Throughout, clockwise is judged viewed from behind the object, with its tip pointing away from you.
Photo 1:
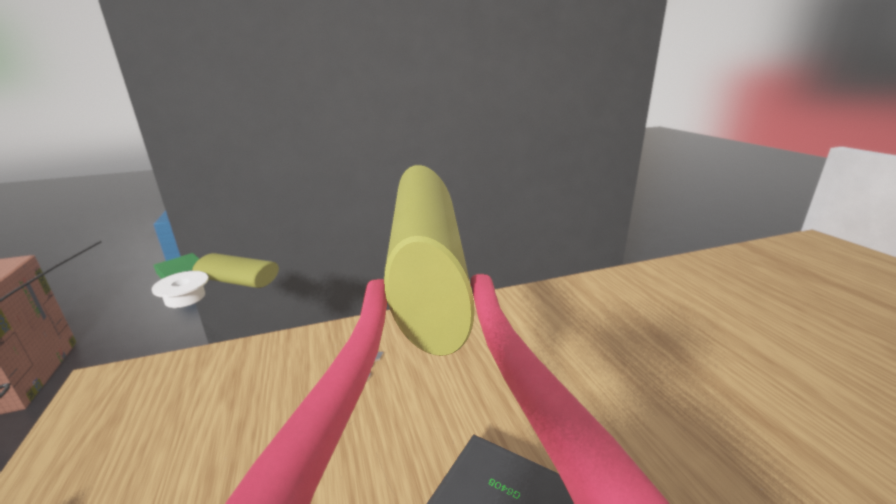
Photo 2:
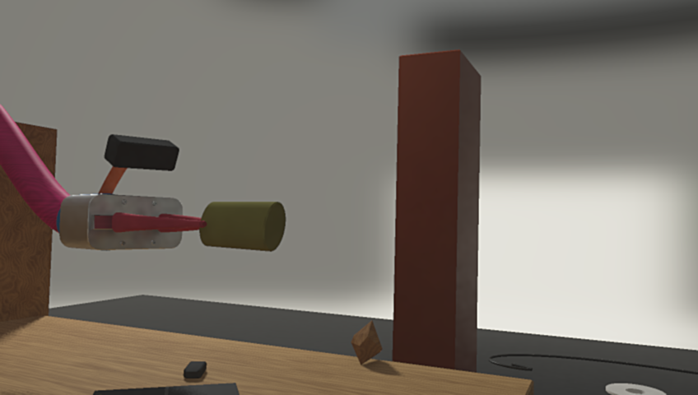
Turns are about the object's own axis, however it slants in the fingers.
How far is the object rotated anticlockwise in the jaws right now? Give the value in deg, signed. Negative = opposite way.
13
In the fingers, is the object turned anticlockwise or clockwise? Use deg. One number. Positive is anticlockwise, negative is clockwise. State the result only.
13
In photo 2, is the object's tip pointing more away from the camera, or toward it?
Toward
